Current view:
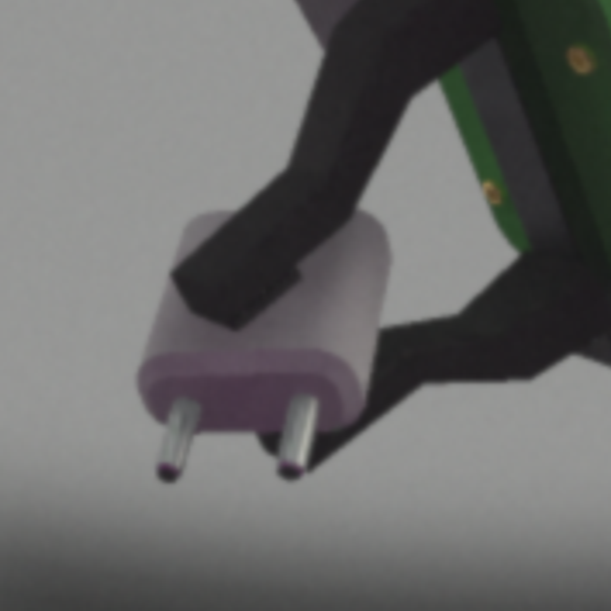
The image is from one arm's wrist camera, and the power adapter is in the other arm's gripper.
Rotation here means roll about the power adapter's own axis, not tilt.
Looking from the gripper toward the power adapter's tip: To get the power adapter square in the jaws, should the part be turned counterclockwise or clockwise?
Clockwise
